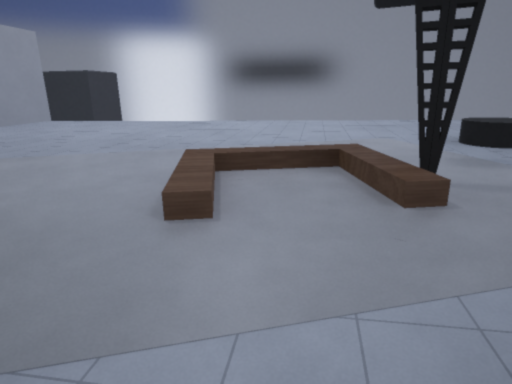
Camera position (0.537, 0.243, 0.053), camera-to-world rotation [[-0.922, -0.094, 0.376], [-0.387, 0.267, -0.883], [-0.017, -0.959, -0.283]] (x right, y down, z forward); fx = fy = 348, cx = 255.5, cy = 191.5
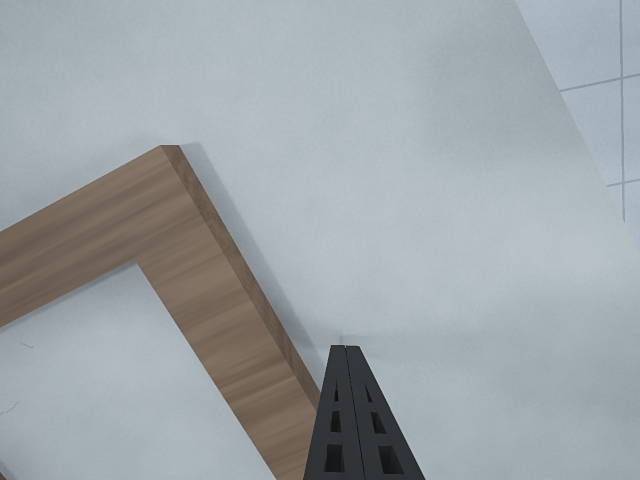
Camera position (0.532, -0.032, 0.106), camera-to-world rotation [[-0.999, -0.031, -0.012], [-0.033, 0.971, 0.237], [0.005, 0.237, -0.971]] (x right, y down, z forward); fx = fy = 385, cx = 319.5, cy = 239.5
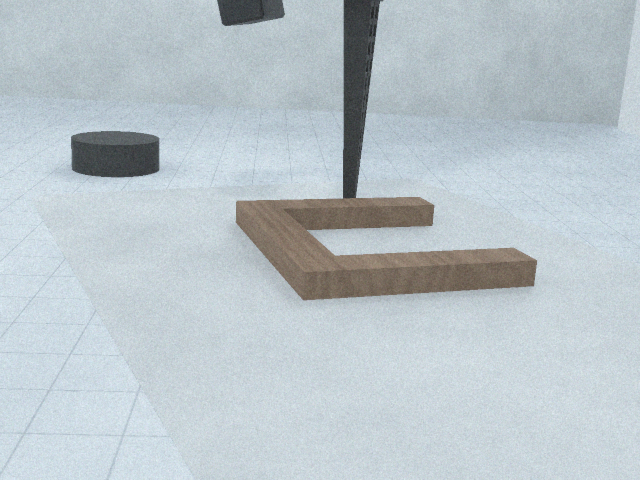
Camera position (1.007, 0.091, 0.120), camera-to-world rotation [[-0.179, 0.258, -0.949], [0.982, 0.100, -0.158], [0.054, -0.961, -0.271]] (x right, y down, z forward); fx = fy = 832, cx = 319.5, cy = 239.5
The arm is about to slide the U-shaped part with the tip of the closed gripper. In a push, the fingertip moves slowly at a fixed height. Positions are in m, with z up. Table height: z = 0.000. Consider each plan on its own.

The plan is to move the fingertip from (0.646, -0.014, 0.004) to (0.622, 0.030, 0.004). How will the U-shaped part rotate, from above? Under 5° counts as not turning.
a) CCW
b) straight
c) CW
a

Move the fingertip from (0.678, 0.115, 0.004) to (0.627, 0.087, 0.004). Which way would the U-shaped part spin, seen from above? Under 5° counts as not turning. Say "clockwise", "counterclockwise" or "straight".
counterclockwise

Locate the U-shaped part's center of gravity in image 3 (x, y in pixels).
(347, 240)

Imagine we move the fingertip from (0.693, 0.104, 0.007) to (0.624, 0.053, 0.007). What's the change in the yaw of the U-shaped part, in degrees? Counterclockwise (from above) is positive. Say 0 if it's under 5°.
0

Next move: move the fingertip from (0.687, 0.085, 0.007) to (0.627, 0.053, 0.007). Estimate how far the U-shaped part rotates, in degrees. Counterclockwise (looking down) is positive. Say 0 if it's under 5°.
0

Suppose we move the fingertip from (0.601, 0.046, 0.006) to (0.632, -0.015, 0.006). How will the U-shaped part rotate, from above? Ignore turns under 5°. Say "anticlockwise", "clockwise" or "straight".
straight

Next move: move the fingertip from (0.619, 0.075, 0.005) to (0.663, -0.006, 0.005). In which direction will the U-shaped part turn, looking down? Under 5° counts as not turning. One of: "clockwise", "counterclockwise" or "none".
clockwise

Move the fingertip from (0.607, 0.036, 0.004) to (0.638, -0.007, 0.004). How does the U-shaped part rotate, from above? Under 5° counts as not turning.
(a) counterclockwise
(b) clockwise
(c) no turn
c

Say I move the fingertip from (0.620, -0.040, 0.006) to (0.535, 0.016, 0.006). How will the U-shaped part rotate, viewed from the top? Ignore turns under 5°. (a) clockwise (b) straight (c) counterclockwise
a
